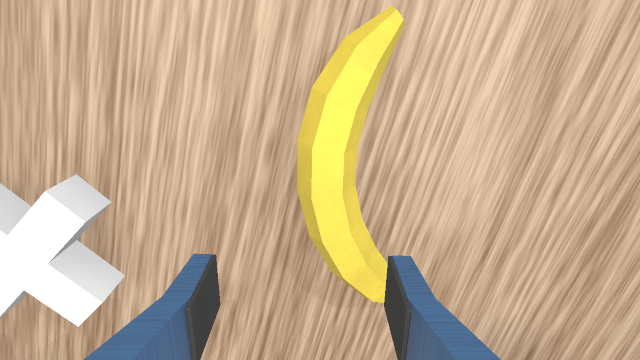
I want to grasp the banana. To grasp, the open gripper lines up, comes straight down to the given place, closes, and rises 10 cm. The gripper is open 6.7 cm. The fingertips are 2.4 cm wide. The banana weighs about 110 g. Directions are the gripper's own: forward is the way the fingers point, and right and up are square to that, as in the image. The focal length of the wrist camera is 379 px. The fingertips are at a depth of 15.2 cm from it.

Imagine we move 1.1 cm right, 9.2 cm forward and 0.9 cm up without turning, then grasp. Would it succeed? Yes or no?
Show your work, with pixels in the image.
Open fingertips: (271, 181) and (379, 182)
Their height above the table: 0.5 cm
Way in: clear.
The fingers overlap it by 2.5 cm from their tips.
Width at the pads: 3.7 cm
Once gripped, the pads press on it about 5° from head-on.
Weight: about 110 g
Center of mass: (345, 184), 1.1 cm horizontally from the middle of where it's gripped
The pads can hold that.
Answer: Yes
